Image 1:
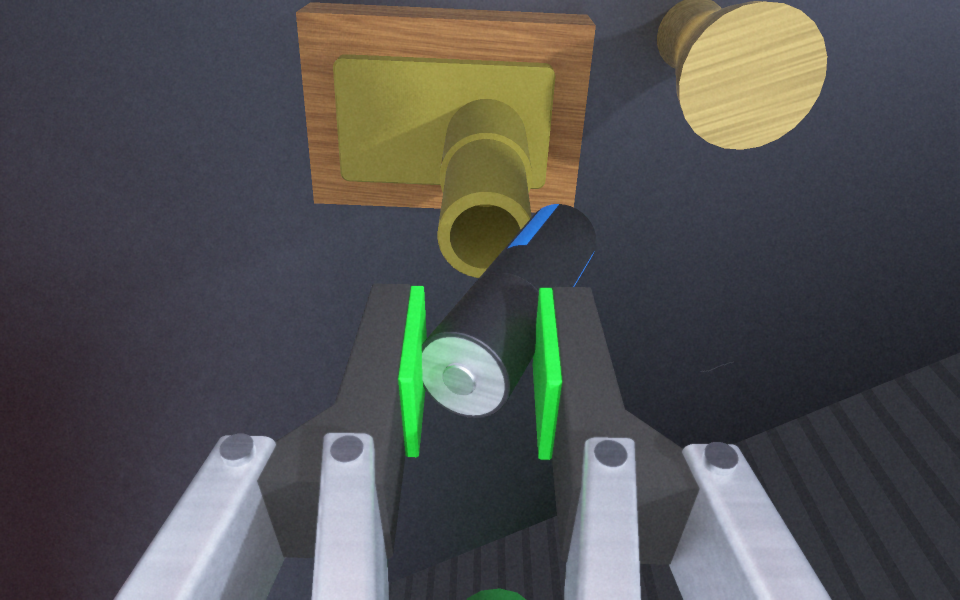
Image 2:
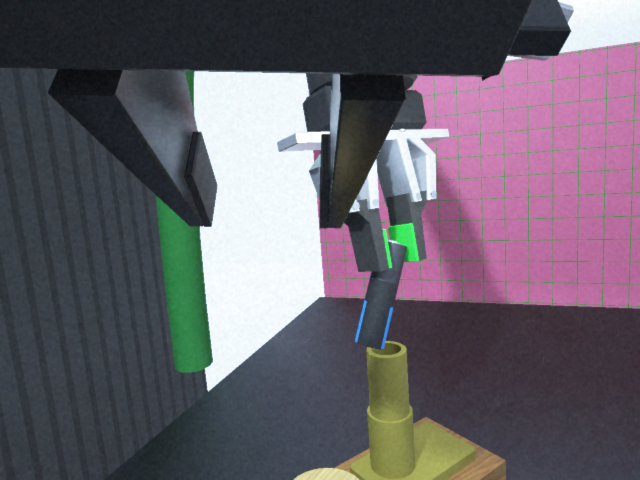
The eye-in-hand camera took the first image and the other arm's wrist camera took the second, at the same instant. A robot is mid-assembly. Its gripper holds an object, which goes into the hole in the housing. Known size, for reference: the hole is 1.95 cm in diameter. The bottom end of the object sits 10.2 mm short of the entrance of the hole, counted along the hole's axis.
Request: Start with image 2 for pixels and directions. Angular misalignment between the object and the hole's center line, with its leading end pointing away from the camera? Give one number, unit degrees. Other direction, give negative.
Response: -13.6
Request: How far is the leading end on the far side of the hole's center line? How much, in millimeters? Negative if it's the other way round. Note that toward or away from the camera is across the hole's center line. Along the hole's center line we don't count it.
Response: -17.1
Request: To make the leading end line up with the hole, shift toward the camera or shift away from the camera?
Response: Away
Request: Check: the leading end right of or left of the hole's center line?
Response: Left
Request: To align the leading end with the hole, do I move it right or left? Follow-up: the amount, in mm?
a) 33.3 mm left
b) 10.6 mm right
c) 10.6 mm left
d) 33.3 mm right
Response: b
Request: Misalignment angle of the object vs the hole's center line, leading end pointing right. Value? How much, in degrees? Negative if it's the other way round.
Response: -16.7
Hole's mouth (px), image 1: (485, 237)
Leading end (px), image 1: (561, 237)
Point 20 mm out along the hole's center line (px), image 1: (485, 273)
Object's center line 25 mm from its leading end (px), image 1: (530, 279)
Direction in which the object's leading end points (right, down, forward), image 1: [0.37, -0.46, 0.81]
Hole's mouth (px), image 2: (386, 348)
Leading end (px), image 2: (369, 345)
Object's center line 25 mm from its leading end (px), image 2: (378, 305)
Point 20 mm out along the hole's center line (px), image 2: (384, 319)
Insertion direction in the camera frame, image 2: [0.08, 0.99, 0.15]
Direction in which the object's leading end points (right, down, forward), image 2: [-0.24, 0.97, -0.05]
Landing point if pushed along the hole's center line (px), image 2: (370, 360)
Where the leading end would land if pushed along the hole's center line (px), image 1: (557, 220)
